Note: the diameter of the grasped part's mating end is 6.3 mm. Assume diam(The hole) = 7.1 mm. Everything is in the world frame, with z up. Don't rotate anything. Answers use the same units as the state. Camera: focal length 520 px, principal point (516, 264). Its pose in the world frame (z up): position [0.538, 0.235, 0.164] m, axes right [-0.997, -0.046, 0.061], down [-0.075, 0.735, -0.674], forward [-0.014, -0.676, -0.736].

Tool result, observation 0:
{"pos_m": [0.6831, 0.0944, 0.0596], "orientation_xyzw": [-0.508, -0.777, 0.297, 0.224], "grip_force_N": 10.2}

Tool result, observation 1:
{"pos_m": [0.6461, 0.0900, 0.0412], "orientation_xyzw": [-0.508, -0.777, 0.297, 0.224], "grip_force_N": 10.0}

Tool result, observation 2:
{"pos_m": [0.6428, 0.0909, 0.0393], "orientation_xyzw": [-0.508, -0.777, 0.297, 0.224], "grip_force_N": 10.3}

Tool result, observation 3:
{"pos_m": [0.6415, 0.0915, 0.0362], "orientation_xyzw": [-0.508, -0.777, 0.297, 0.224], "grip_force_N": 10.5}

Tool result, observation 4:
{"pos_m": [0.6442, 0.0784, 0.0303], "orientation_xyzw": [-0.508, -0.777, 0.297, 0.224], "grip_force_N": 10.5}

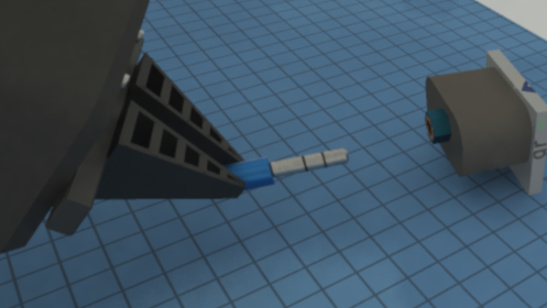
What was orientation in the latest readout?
[-0.508, -0.777, 0.297, 0.224]
